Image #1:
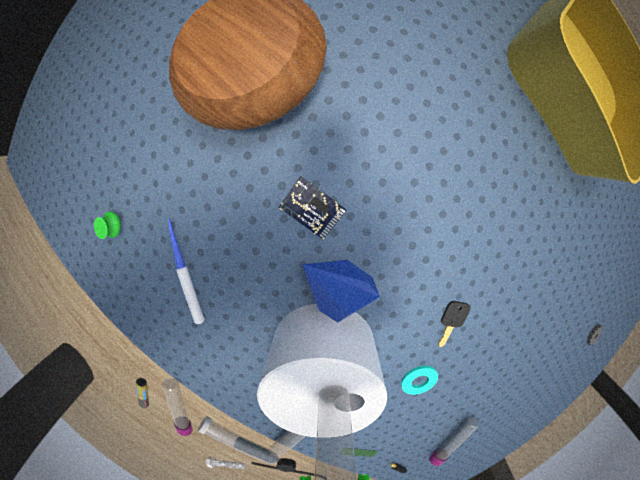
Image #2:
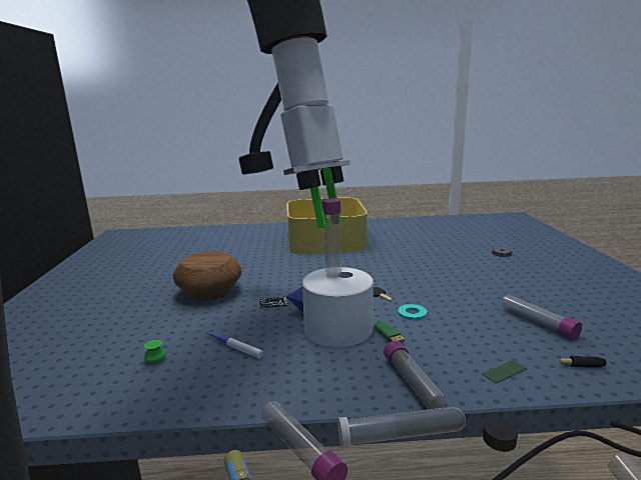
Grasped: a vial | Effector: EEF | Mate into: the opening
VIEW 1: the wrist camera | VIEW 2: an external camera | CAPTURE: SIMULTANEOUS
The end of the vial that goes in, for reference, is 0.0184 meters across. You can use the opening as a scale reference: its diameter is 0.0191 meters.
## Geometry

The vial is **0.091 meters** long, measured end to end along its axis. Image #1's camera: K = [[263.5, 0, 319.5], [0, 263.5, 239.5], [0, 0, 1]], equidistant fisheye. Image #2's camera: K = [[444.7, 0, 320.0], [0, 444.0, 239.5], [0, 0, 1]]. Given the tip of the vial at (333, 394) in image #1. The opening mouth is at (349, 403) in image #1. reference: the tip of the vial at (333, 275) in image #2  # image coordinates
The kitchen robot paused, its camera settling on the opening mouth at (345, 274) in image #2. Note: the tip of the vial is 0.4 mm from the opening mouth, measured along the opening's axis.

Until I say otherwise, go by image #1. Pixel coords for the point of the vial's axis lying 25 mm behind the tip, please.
(334, 426)
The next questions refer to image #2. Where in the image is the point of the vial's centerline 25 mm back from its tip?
(333, 255)
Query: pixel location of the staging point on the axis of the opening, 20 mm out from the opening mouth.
(345, 259)
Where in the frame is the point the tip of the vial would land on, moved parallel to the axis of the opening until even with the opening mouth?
(333, 275)
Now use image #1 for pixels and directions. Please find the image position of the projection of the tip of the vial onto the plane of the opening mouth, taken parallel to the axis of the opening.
(333, 394)
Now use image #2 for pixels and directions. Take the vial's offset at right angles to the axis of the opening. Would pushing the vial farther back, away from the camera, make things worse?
No
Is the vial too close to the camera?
Yes.
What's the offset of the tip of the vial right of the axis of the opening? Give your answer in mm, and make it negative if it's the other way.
-13.4
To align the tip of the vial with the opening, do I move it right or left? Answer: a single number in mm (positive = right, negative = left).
+13.4
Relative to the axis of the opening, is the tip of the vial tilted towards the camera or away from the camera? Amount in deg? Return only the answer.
1.3° towards
